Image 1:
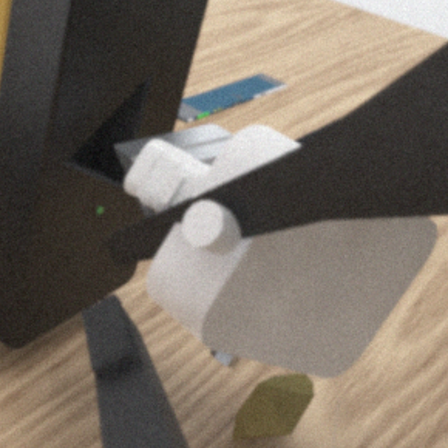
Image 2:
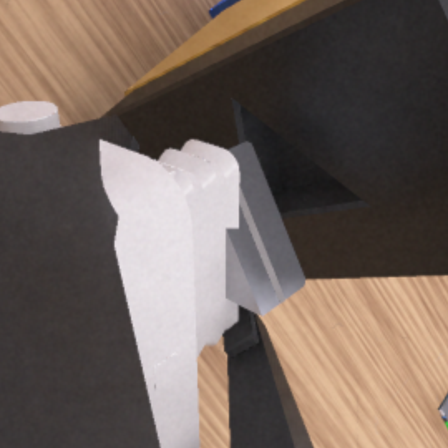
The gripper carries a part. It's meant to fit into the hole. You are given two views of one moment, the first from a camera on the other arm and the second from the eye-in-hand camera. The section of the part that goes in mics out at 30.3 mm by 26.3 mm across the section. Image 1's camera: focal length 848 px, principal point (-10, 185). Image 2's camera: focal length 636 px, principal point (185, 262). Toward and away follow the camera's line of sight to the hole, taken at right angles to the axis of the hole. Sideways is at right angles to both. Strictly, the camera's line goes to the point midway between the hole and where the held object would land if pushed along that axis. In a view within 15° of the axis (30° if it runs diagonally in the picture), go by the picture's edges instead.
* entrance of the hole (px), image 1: (115, 142)
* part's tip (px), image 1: (157, 165)
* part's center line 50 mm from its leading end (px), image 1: (315, 272)
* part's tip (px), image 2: (249, 220)
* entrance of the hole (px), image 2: (282, 178)
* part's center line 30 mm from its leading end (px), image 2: (142, 281)
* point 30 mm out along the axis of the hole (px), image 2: (198, 271)
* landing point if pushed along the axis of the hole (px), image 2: (282, 184)
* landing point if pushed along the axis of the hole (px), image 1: (117, 144)

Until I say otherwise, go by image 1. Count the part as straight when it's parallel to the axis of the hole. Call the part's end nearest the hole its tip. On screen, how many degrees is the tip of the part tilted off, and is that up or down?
5°, up

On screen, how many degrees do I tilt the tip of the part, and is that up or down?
5°, down

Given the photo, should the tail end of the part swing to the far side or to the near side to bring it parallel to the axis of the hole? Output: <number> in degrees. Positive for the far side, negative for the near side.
+17

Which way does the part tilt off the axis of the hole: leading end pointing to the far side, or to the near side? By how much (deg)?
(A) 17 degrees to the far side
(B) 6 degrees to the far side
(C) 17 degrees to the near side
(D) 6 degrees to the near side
A

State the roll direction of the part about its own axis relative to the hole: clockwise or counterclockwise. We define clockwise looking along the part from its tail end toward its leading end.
clockwise

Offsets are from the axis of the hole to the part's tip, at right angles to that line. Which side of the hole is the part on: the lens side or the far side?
the far side

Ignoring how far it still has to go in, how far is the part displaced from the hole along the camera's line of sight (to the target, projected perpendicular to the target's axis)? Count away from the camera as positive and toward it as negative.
+1.7 mm
